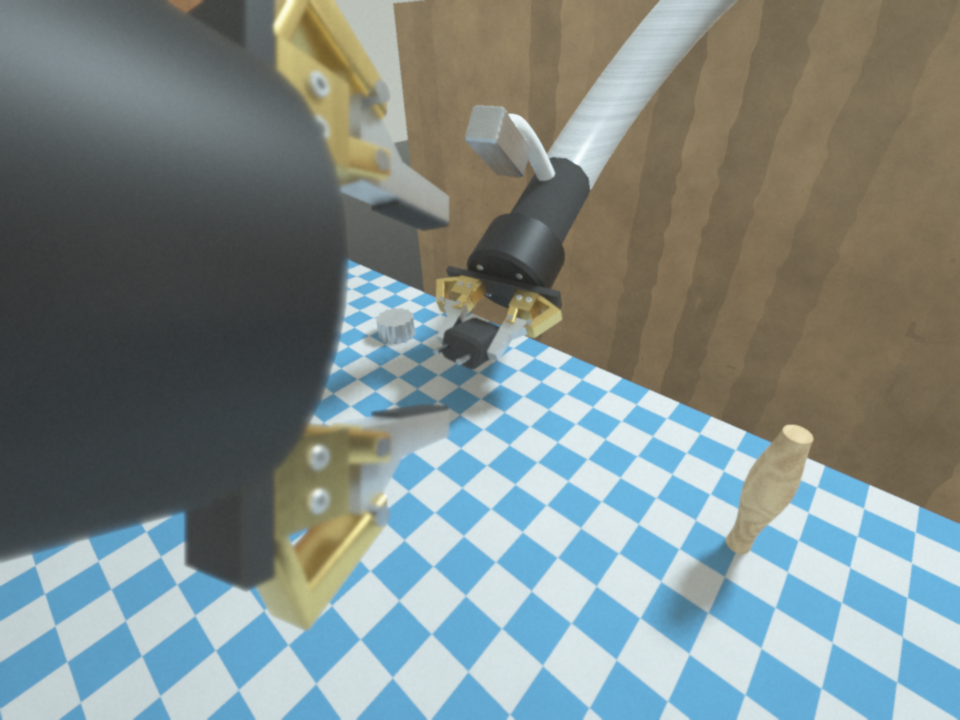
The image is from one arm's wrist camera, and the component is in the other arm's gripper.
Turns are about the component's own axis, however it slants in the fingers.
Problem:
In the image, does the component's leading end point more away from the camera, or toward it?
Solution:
Toward
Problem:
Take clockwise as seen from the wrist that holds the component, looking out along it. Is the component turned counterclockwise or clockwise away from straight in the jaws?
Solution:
Counterclockwise
